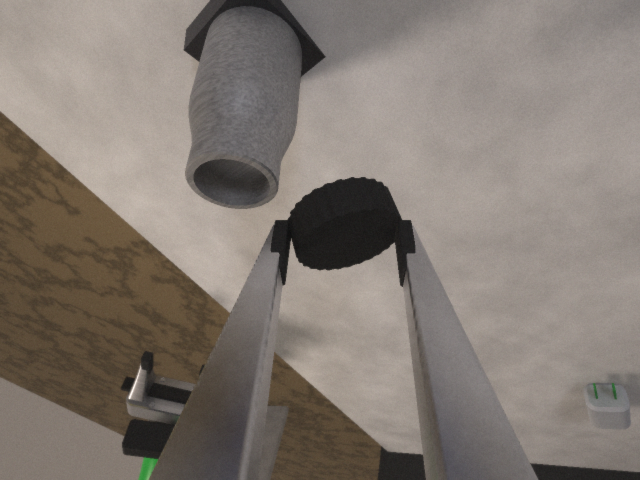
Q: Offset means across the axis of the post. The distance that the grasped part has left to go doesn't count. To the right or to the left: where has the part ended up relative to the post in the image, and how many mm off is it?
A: To the right, 40 mm

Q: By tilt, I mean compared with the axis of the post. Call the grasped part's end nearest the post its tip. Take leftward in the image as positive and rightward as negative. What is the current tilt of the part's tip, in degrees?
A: 16°

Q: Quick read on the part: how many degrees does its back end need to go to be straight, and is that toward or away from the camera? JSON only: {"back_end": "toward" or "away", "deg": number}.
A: {"back_end": "away", "deg": 3}

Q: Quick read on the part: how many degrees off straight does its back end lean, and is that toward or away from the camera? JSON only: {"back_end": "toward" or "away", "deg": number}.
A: {"back_end": "toward", "deg": 3}
